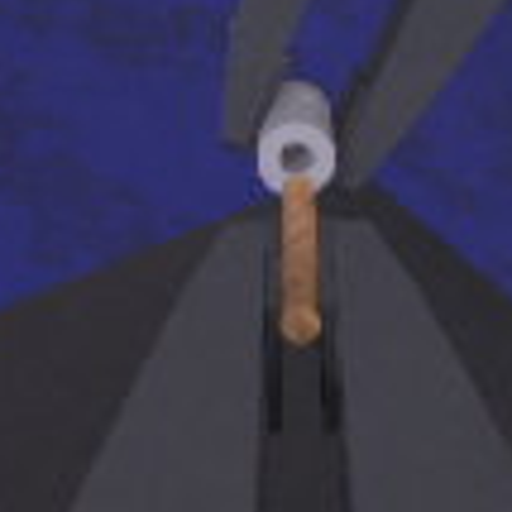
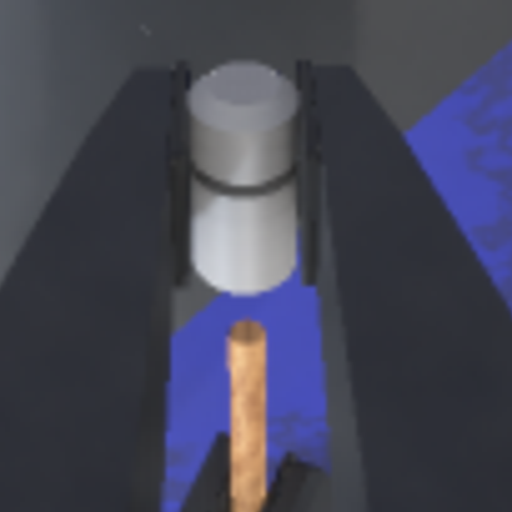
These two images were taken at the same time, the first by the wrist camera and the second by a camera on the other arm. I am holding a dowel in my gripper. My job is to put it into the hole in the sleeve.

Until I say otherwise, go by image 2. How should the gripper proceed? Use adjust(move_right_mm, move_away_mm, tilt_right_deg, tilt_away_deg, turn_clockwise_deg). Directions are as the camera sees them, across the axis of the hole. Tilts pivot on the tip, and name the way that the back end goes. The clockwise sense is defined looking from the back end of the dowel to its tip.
adjust(-0.2, 0.0, 0, 0, 0)
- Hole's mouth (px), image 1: x=296, y=160
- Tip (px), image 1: x=298, y=188
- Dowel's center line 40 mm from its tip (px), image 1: x=300, y=320
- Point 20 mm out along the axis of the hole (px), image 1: x=297, y=210
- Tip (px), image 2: x=247, y=330
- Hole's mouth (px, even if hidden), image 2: x=245, y=256
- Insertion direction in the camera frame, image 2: [-0.02, -0.84, -0.54]
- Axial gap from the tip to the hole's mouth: 11.8 mm
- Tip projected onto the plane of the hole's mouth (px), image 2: x=246, y=256
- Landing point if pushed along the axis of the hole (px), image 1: x=297, y=160
